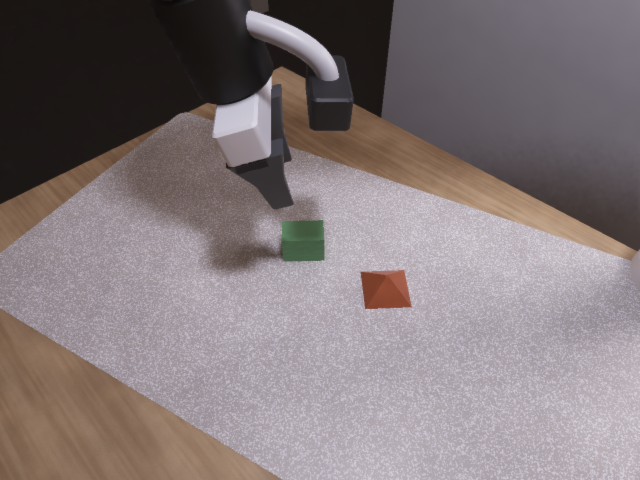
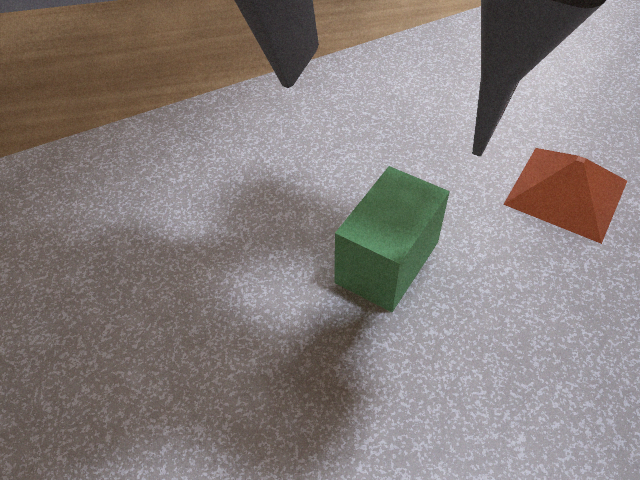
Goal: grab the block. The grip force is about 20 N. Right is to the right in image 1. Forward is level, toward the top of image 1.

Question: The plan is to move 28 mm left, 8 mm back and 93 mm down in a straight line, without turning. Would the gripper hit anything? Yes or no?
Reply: Yes
